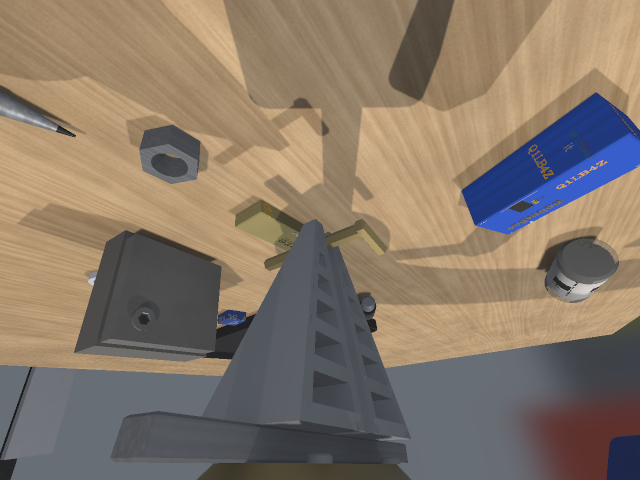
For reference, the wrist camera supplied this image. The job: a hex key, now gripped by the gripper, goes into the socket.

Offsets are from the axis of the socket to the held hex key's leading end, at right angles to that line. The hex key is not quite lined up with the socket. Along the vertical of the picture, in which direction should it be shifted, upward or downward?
Downward
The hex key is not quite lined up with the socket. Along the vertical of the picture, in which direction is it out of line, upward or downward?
Upward
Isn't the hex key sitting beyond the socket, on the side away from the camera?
Yes
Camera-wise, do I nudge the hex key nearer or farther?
nearer
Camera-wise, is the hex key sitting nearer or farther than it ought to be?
farther
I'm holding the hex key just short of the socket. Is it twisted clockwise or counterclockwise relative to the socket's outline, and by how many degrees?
Clockwise, 9 degrees.
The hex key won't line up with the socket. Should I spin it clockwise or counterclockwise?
Spin it 9° counterclockwise.
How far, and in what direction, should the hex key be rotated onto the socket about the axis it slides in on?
9 degrees counterclockwise
